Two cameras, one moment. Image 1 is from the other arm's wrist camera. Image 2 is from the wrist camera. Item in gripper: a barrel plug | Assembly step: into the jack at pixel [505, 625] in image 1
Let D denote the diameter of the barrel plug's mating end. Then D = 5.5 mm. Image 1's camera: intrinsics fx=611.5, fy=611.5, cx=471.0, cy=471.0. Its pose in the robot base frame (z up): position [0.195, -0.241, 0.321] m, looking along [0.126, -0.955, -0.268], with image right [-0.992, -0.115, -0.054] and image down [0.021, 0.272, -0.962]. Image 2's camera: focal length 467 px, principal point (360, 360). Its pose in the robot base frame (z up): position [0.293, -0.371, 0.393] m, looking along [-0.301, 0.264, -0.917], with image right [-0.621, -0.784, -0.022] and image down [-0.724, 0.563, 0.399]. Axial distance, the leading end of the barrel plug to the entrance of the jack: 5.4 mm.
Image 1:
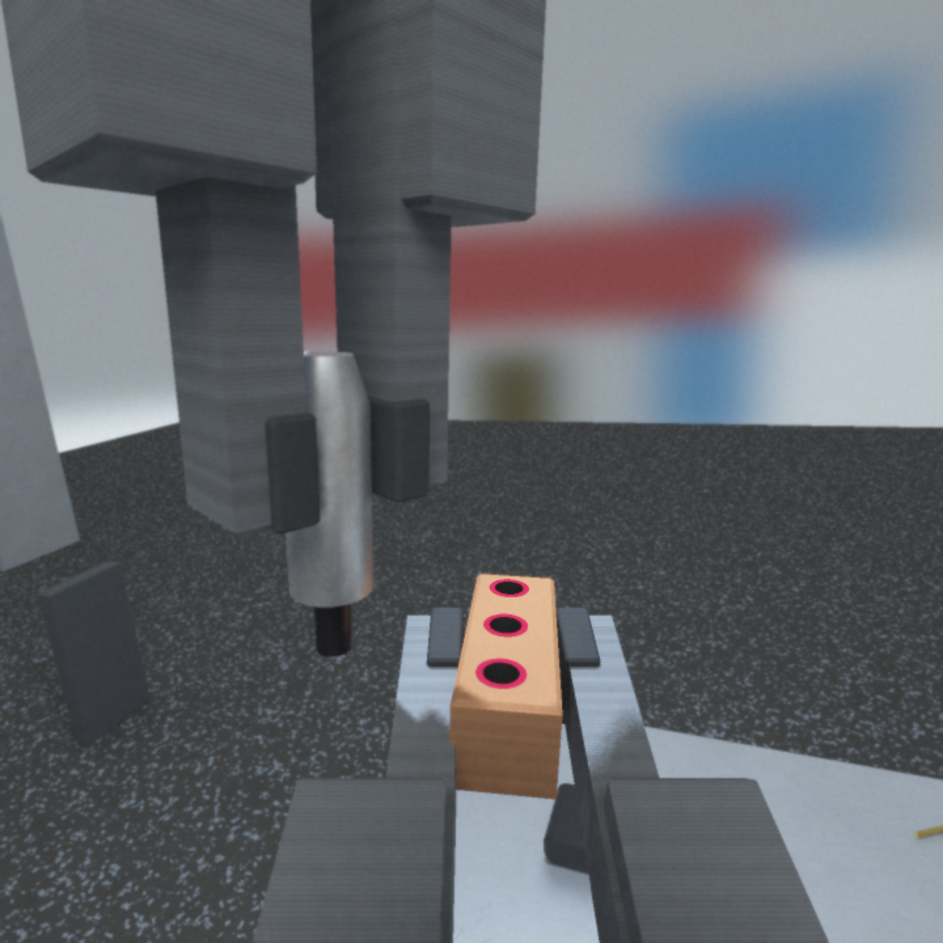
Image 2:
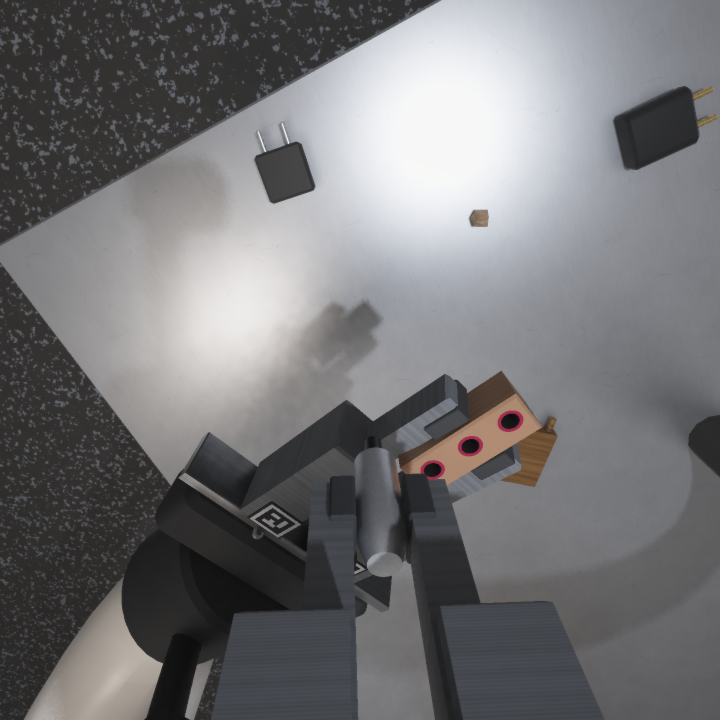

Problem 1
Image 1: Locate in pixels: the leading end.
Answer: (334, 651)
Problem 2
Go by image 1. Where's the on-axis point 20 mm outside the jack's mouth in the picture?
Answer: (509, 524)
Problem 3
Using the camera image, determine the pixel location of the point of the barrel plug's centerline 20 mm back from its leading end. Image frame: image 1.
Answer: (329, 531)
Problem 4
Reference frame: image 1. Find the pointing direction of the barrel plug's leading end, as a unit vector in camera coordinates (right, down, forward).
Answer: [-0.03, 0.96, 0.27]
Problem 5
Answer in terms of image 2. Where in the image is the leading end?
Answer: (372, 441)
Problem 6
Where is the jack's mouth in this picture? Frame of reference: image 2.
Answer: (470, 446)
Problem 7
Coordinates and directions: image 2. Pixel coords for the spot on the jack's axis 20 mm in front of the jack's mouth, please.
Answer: (486, 488)
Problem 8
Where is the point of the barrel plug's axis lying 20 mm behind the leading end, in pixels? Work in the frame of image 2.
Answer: (377, 486)
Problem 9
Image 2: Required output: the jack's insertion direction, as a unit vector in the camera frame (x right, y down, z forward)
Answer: [-0.03, -0.45, 0.89]
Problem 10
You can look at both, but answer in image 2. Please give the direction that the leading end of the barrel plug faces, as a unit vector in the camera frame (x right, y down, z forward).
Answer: [-0.03, -0.45, 0.89]
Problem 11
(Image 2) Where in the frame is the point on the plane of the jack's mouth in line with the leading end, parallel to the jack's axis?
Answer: (371, 431)
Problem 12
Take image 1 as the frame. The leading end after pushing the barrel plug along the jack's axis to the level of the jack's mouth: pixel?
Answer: (335, 681)
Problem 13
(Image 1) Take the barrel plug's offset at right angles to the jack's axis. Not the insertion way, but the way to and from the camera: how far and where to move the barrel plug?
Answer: 17 mm farther from the camera
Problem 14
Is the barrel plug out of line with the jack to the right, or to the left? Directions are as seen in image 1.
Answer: left
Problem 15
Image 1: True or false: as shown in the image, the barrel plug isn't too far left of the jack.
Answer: False
